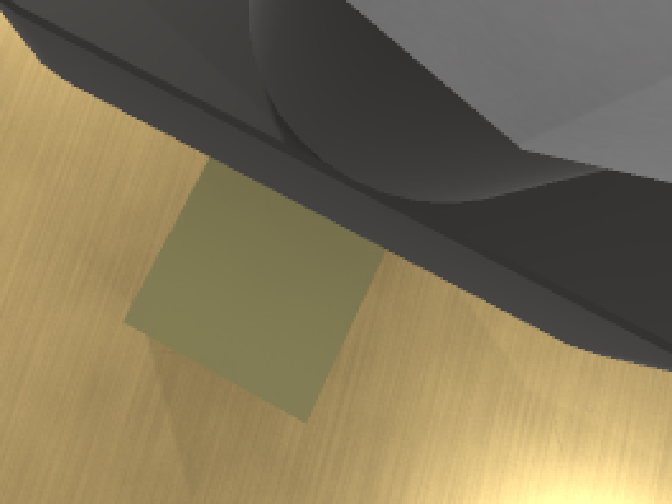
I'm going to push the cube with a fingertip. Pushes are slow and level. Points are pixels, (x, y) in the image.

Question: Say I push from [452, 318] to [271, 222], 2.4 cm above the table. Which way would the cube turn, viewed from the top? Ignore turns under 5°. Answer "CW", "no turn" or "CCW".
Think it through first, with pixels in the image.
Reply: In the image, it goes mostly left.
The center of mass is at [253, 276].
The push's line passes above the center of mass.
Pushing left, above the center of mass, turns it counterclockwise.
Answer: CCW
